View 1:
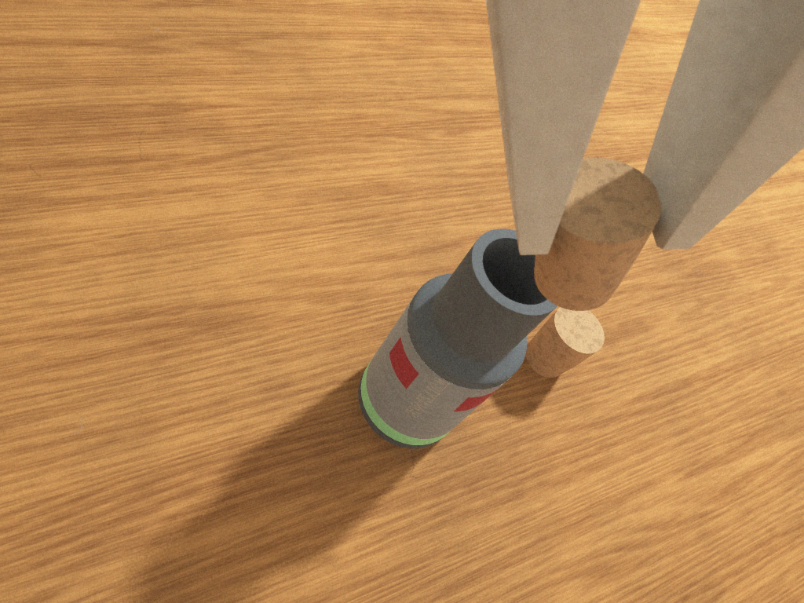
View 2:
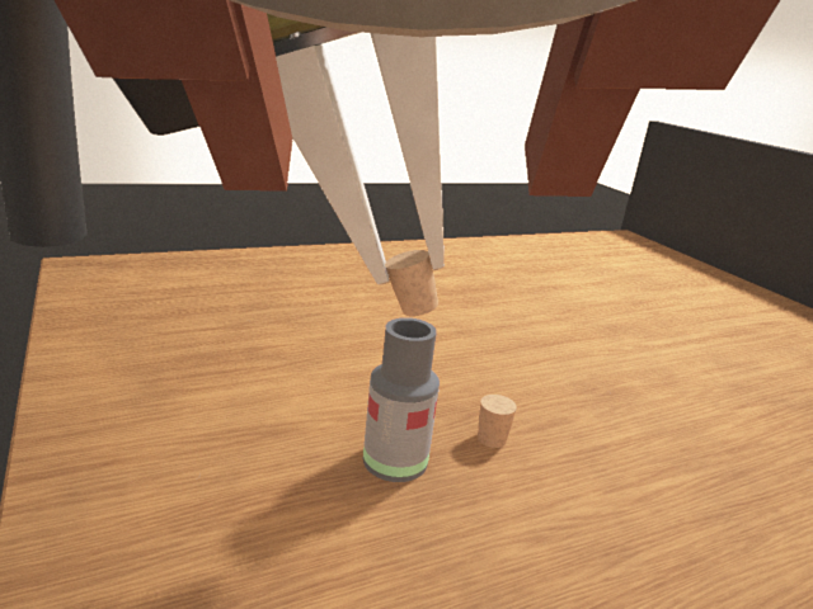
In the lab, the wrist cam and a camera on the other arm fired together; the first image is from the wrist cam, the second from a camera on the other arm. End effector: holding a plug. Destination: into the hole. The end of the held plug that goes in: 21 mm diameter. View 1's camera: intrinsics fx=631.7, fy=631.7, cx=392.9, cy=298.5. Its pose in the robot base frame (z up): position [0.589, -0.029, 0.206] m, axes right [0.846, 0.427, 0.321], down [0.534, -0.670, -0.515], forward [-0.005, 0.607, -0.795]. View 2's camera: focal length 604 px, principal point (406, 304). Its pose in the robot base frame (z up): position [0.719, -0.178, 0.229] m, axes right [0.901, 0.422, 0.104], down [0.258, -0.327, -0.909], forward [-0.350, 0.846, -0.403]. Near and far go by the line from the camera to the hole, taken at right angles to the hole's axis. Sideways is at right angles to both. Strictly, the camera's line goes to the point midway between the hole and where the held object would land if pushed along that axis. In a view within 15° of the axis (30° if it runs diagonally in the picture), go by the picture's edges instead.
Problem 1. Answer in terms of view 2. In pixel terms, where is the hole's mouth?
(411, 328)
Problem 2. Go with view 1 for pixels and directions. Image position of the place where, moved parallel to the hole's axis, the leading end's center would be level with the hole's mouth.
(532, 318)
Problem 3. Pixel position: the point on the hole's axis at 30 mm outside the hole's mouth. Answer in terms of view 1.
(582, 197)
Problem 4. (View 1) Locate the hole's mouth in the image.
(519, 270)
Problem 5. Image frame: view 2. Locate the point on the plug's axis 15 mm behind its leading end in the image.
(412, 280)
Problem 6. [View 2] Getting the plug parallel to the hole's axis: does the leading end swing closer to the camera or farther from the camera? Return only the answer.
closer
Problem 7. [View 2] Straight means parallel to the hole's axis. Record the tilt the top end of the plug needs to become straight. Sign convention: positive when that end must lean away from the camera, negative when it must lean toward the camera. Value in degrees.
2°
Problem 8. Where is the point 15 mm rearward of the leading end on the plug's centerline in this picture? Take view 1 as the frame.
(589, 235)
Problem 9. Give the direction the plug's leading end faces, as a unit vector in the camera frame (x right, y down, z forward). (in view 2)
[0.26, 0.88, 0.40]
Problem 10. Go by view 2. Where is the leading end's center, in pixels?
(420, 307)
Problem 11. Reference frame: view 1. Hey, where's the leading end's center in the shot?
(574, 277)
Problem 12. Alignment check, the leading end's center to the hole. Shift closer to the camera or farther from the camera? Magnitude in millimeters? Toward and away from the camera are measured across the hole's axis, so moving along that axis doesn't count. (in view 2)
14.3 mm farther
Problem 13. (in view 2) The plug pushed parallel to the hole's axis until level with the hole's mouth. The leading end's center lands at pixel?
(416, 341)
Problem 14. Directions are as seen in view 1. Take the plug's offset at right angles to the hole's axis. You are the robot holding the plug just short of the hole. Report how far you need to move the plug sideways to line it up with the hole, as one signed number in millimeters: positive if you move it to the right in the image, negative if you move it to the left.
-11.0 mm
